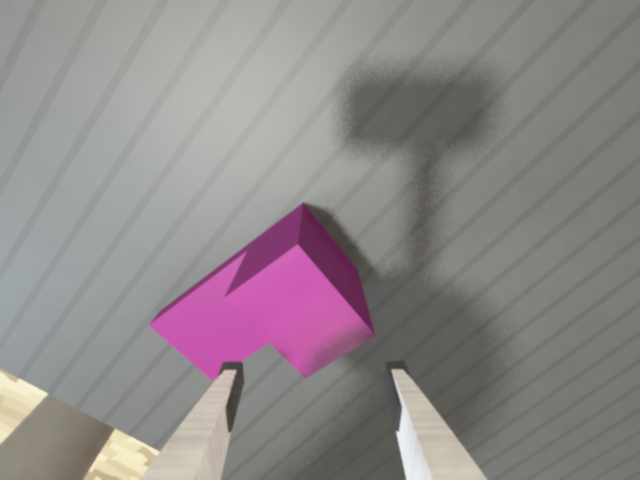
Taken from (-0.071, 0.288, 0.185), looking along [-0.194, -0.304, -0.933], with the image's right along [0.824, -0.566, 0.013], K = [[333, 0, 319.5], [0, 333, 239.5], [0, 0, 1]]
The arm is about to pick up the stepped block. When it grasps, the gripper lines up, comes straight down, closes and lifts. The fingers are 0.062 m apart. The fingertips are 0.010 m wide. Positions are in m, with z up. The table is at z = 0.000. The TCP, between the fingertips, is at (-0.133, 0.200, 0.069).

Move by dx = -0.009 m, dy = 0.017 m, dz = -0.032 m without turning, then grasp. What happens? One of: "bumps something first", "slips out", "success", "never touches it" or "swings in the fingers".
bumps something first
